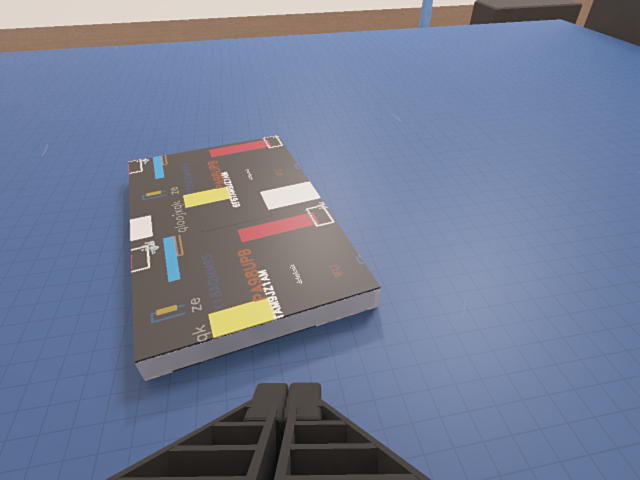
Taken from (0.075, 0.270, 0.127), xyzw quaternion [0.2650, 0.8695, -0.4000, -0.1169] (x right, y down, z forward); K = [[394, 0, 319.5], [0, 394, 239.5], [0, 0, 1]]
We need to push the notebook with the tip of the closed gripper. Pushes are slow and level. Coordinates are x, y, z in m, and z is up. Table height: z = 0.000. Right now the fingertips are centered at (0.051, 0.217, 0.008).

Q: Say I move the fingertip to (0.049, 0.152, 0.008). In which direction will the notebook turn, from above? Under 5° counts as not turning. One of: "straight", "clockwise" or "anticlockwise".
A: clockwise

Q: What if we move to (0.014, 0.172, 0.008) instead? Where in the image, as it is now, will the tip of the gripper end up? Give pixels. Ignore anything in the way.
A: (312, 275)

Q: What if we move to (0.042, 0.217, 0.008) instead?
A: (313, 396)

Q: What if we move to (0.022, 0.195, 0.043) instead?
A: (329, 252)

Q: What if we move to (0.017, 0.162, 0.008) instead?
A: (294, 265)
